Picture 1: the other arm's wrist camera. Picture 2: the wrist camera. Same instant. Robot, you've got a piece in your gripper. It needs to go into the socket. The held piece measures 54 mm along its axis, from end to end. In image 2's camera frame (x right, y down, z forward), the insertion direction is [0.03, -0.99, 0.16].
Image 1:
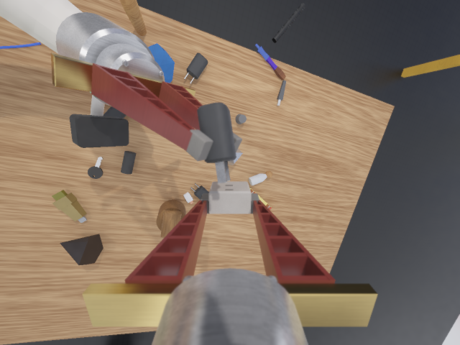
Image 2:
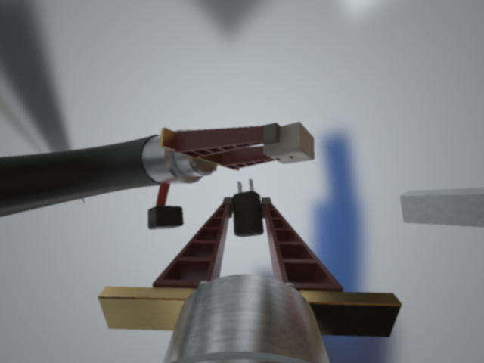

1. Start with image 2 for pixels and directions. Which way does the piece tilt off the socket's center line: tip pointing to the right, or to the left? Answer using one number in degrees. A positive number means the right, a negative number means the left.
-7
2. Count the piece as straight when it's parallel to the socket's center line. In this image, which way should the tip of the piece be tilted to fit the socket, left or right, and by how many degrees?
Right, 7 degrees
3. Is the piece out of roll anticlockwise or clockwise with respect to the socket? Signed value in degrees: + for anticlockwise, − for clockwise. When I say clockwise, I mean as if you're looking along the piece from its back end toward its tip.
-10
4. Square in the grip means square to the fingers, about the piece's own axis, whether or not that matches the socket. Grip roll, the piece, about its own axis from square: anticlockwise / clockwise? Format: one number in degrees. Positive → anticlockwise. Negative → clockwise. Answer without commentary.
25
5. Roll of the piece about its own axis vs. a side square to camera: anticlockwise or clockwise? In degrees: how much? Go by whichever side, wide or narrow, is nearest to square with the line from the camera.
Hard to tell from this view: probably between 0 degrees and 34 degrees anticlockwise. A closer look or another angle would help.
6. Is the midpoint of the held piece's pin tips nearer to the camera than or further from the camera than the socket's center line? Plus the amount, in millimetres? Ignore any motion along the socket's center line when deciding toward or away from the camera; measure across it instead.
17.9 mm further
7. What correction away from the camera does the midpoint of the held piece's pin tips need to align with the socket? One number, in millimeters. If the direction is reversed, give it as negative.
-17.9
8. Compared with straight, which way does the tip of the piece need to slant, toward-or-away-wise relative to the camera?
Toward the camera
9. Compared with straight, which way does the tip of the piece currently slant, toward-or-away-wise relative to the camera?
Away from the camera
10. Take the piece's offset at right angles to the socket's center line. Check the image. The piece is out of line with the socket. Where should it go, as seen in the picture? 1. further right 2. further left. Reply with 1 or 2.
1
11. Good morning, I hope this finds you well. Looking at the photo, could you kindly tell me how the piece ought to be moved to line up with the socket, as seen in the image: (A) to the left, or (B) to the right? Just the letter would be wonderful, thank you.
B
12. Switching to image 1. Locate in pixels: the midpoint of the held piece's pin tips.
(224, 182)
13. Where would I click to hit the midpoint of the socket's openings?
(229, 187)
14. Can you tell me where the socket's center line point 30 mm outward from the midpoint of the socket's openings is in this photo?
(229, 157)
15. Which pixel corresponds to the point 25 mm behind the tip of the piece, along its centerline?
(219, 148)
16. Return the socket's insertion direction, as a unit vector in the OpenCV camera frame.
[0.00, 0.97, 0.25]
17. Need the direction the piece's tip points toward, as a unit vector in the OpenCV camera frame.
[0.14, 0.99, 0.02]
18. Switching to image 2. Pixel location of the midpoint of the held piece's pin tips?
(245, 180)
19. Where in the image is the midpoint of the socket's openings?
(284, 158)
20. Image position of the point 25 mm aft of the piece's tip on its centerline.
(246, 204)
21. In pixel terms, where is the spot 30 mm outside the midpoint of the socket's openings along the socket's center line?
(284, 190)
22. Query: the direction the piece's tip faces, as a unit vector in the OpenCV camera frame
[-0.06, -0.92, 0.40]
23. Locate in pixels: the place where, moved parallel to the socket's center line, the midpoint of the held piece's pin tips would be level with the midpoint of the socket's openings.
(245, 163)
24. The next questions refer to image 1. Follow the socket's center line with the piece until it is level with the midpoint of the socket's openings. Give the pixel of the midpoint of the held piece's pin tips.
(224, 205)
